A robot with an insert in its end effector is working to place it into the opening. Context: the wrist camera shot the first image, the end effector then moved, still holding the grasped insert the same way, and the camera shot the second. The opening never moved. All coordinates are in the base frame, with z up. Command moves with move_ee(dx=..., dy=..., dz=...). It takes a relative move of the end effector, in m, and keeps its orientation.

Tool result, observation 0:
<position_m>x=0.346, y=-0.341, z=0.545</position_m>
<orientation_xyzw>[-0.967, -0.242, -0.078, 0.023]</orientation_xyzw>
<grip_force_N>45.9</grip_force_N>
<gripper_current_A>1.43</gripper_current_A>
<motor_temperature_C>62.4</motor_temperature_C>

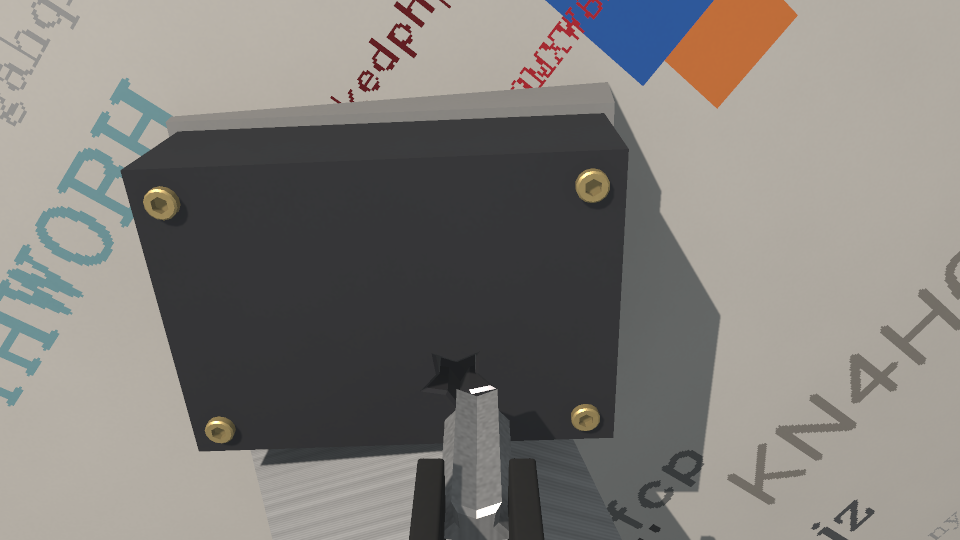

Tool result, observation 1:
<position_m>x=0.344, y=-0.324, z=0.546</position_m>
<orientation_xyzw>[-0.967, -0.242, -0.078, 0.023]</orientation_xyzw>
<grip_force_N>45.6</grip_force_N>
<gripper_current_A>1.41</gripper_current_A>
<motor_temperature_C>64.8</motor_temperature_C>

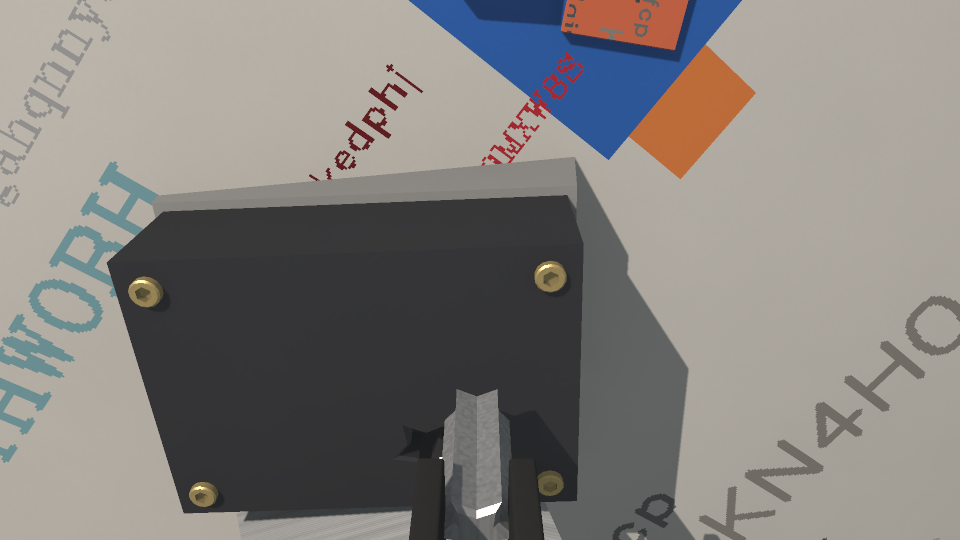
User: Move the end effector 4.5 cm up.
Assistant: move_ee(dx=0.000, dy=0.000, dz=0.045)
